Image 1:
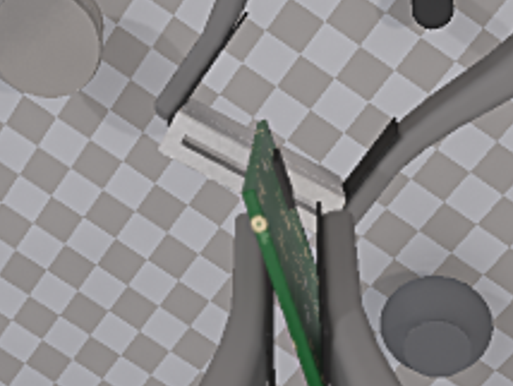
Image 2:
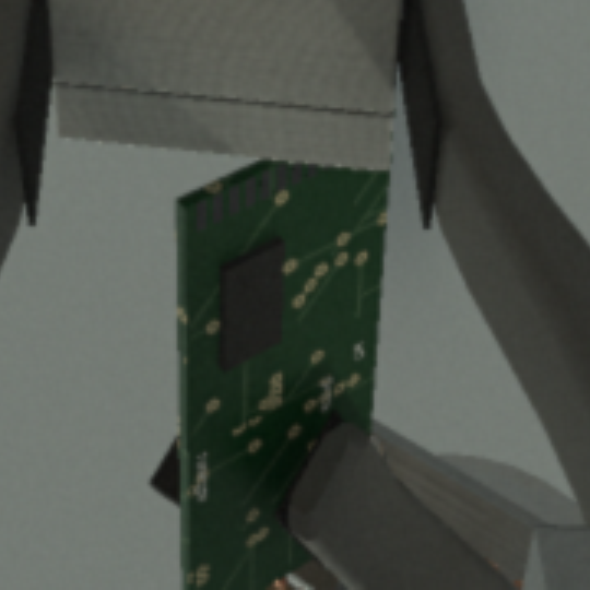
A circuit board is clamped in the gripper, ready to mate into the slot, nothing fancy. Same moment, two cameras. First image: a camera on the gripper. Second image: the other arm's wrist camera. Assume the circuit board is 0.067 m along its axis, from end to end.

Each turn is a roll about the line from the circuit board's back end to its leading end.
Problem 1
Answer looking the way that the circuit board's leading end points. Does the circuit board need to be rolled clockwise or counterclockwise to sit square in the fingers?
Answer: Clockwise
